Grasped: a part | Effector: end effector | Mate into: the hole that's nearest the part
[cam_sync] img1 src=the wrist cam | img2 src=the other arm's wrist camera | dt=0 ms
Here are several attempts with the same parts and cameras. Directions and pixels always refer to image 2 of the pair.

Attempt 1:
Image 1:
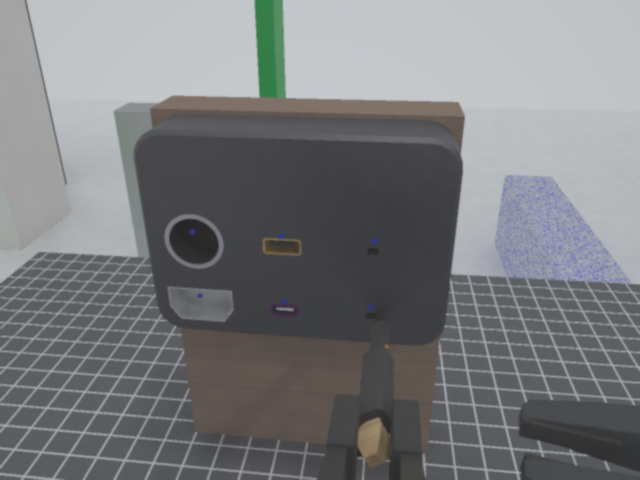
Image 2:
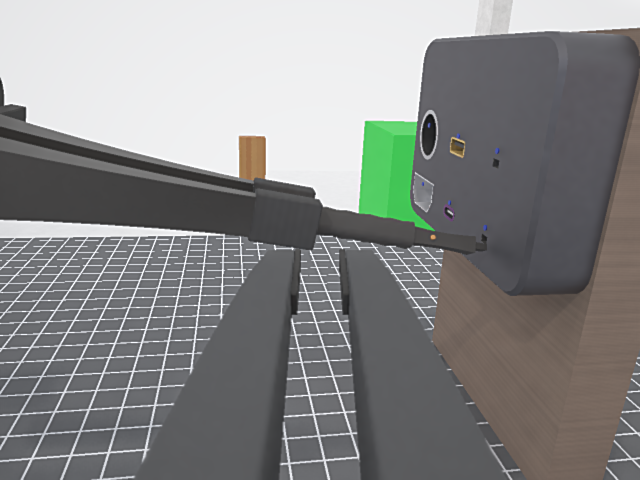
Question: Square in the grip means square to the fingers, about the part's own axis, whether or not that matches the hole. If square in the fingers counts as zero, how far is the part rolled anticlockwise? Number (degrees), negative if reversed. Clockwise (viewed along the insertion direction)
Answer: 29
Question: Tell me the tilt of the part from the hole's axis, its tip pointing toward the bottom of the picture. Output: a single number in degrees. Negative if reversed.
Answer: 9
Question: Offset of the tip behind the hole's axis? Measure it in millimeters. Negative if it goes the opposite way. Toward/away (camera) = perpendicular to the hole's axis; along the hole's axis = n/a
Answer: -3
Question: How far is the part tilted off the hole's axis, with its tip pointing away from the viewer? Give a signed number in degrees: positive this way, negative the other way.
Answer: 3
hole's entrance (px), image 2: (484, 239)
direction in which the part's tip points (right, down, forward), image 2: [0.97, 0.15, 0.21]

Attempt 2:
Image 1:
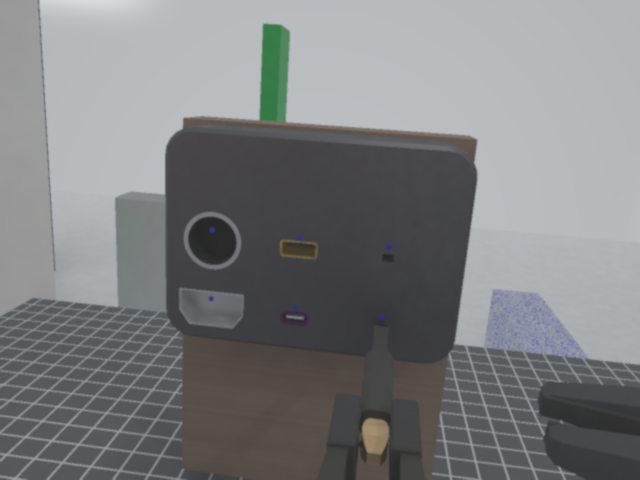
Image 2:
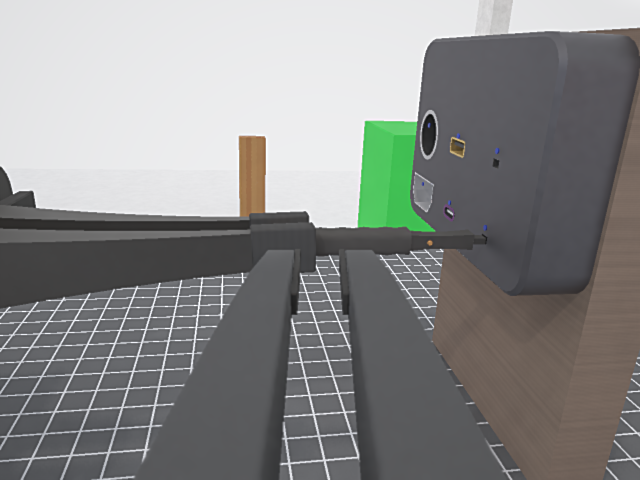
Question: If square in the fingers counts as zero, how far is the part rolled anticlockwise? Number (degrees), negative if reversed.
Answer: -2
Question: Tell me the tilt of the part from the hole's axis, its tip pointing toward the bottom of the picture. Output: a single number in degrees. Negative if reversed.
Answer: 0
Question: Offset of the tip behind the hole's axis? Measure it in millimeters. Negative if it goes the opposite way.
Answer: 0
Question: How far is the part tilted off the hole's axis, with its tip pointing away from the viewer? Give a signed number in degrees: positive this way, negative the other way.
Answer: 0
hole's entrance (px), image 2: (484, 239)
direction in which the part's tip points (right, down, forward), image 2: [0.99, -0.01, 0.16]

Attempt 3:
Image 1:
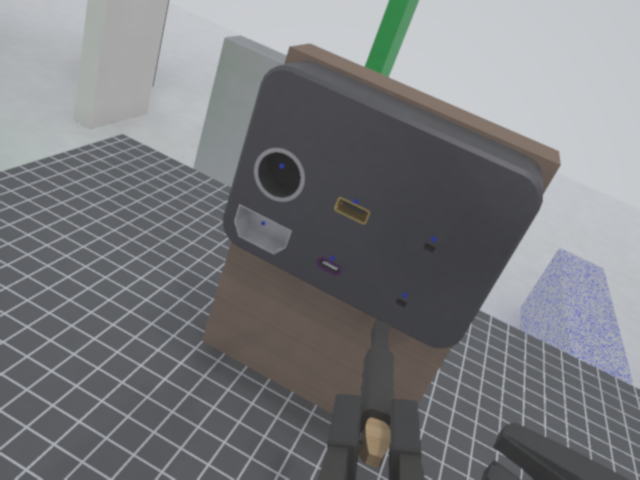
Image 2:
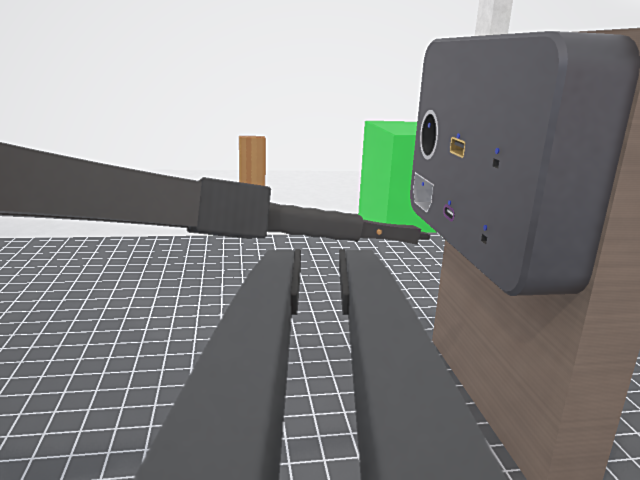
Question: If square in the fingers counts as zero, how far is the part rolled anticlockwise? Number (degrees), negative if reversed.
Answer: -16
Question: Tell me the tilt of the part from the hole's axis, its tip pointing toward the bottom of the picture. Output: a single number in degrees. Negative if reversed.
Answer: 6
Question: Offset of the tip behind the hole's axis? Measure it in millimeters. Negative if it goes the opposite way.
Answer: 3
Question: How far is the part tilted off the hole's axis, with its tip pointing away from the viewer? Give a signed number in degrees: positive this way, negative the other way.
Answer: 13
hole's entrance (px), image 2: (484, 239)
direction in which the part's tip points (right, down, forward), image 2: [0.92, 0.10, 0.37]

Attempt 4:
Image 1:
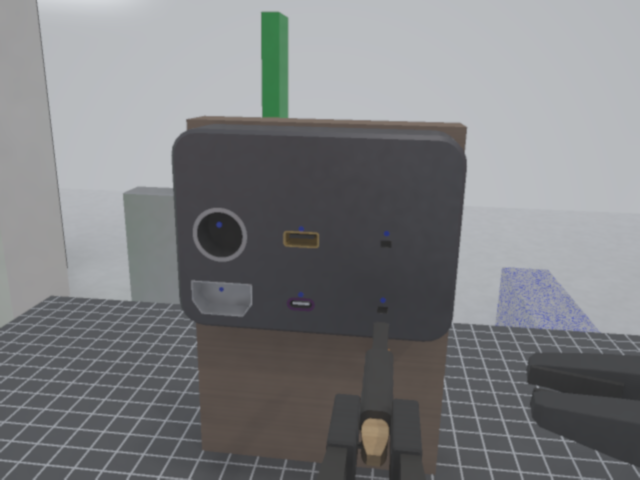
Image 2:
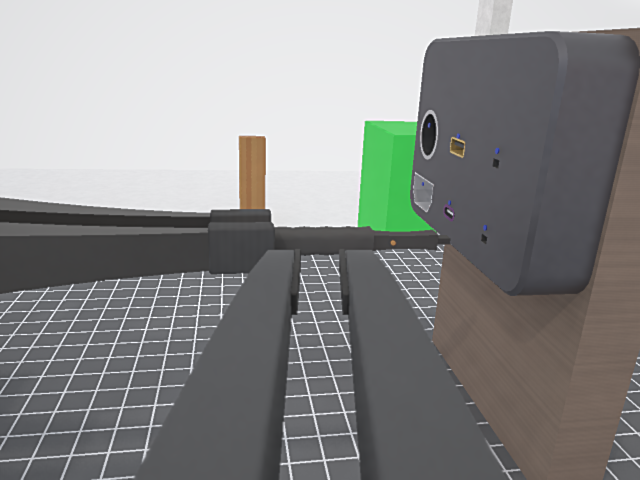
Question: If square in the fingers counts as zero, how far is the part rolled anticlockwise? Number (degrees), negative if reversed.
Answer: 0
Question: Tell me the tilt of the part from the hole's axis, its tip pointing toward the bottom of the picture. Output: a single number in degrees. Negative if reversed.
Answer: 0
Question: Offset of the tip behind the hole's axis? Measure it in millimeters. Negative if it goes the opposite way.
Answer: 0
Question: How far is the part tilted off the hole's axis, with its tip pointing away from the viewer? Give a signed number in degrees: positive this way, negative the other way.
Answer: 0
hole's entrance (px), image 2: (484, 239)
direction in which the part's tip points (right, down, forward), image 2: [0.99, -0.01, 0.16]

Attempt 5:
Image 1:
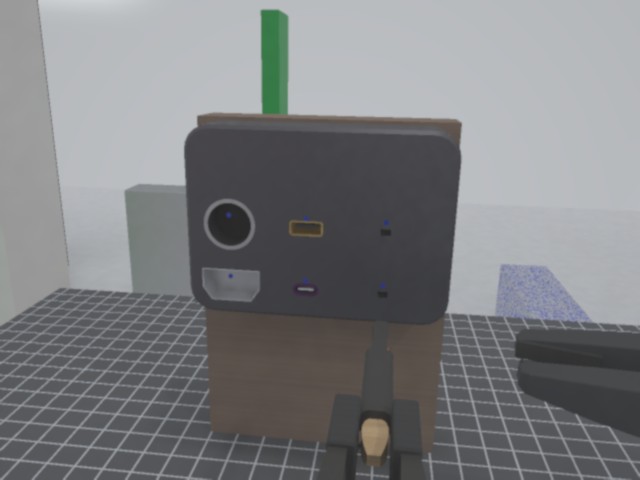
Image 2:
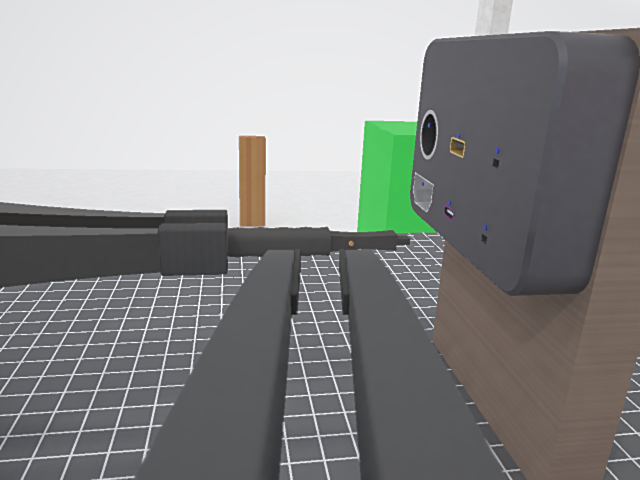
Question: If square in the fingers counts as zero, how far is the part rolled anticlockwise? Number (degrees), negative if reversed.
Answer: 0
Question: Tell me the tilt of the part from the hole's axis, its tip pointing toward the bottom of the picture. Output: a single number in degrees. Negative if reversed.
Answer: 0
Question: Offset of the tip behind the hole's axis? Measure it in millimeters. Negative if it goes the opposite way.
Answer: 0
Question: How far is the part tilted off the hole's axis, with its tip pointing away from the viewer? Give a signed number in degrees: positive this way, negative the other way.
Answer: 0
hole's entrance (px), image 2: (484, 239)
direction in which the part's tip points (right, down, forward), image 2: [0.99, -0.01, 0.16]
